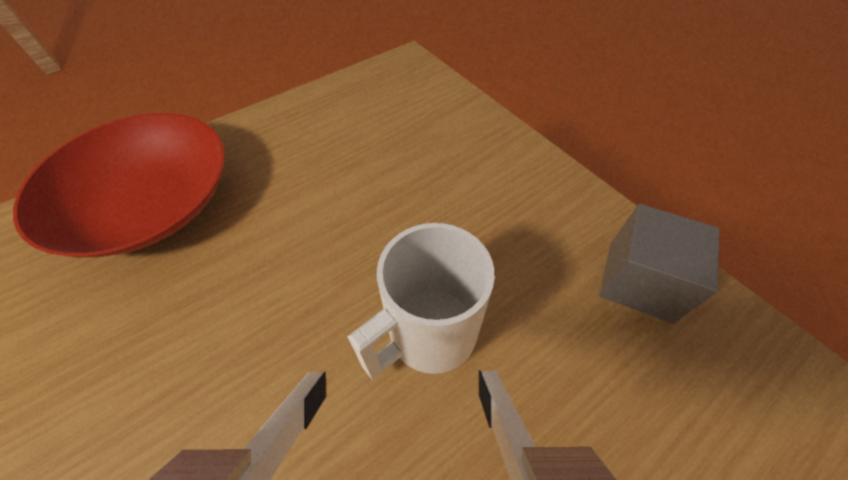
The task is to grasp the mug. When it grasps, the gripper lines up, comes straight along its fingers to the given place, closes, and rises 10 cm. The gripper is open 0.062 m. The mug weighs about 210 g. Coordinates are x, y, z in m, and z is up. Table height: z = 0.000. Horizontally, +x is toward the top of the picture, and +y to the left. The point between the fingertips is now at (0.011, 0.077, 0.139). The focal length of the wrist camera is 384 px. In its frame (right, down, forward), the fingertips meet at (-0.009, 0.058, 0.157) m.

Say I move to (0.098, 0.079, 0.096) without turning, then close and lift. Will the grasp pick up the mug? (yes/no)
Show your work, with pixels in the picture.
Open fingertips: (357, 258) and (456, 257)
Their height above the table: 0.096 m
Way in: clear.
The fingers overlap it by 0.003 m from their tips.
Width at the pads: 0.005 m
Once gripped, the pads press on it head-on.
Weight: about 210 g
Center of mass: (427, 312)
The pads can hold that.
Answer: yes
